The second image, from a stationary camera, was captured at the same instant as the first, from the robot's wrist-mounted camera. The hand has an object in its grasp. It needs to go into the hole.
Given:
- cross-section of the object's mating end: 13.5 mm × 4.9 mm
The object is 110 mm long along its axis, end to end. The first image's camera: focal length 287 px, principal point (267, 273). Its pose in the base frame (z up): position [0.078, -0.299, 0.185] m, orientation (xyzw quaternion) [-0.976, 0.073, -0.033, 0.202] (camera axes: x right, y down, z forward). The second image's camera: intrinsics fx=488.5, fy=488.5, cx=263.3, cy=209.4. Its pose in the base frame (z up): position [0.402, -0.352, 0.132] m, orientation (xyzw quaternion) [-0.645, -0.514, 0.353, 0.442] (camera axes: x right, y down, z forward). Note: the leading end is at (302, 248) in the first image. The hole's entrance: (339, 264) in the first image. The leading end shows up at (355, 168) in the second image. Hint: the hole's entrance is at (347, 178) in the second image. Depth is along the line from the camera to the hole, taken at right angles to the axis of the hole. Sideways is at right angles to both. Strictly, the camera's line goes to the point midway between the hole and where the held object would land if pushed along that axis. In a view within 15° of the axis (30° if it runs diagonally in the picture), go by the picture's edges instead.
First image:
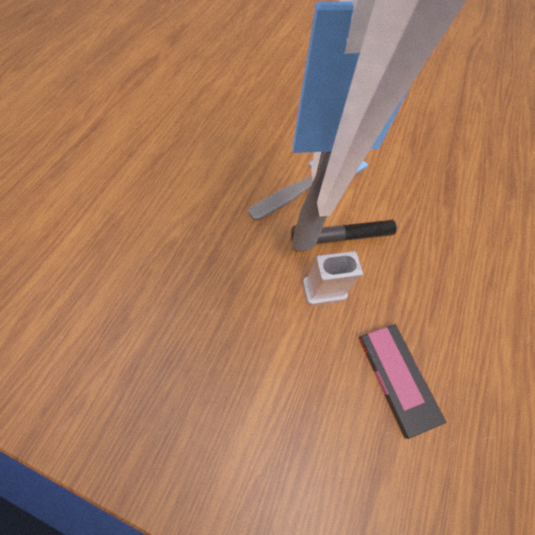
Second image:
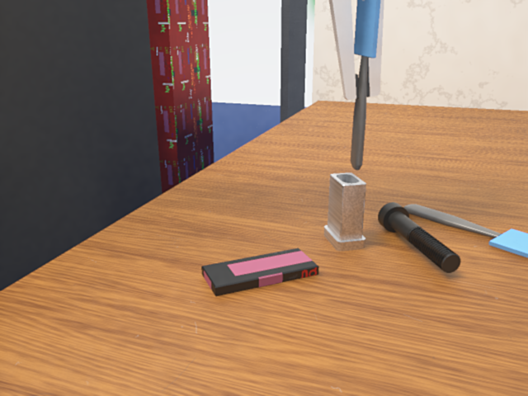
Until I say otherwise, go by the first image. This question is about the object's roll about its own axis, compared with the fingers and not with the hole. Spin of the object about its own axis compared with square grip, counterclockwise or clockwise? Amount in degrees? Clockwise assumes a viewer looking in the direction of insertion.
0.2 degrees clockwise
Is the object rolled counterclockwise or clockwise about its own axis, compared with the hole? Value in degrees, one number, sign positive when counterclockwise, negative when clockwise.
-2.2
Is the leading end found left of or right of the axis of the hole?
Left
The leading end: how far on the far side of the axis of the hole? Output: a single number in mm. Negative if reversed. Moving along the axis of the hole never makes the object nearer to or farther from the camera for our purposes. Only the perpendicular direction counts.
0
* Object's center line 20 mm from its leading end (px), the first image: (308, 228)
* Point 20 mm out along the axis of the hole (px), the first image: (350, 247)
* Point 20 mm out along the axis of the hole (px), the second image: (349, 146)
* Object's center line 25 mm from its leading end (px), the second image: (358, 130)
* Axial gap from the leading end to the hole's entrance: 0 mm
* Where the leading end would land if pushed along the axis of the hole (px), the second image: (355, 168)
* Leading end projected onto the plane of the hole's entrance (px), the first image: (302, 248)
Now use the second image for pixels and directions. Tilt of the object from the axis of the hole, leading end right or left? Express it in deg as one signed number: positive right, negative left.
-0.3
